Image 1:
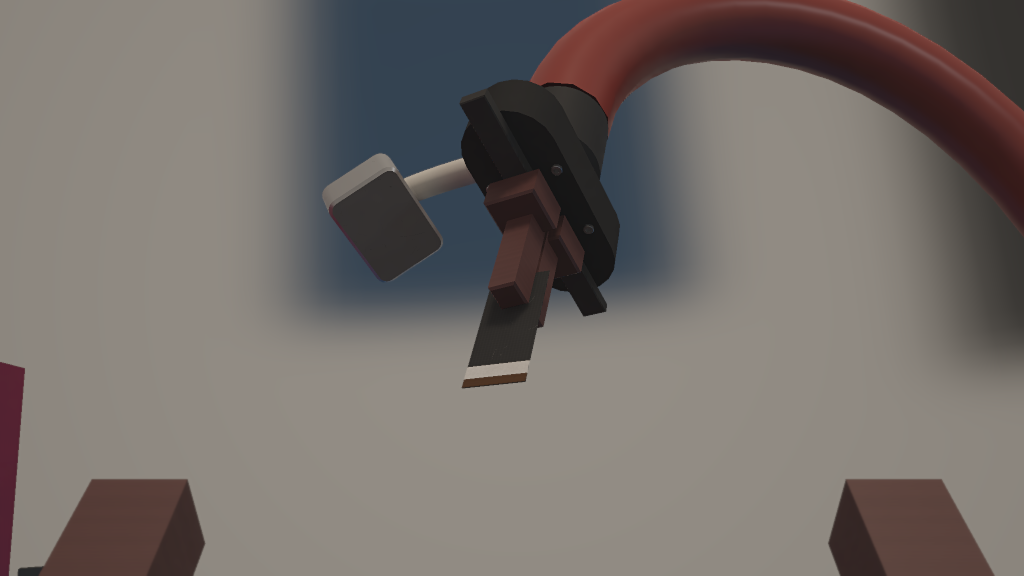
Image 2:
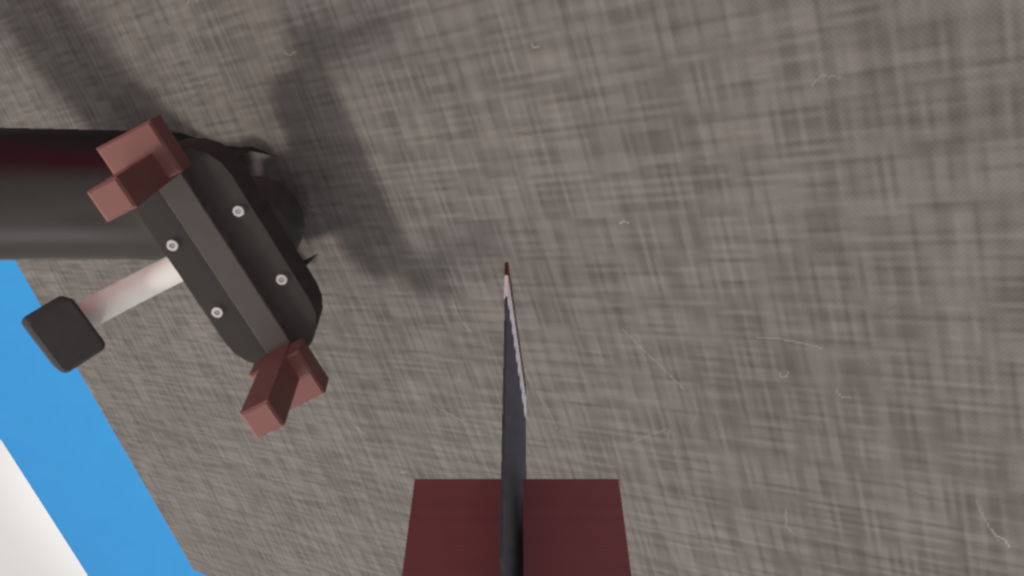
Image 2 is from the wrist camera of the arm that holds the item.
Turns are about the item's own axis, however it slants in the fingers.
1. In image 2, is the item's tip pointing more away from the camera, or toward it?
Away
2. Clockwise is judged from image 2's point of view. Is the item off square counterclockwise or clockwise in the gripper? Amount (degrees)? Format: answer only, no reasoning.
6.7° counterclockwise
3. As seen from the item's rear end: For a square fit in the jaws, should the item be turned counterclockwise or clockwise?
Clockwise
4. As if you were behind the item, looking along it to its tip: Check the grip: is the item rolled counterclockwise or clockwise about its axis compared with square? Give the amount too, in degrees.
6.7° counterclockwise
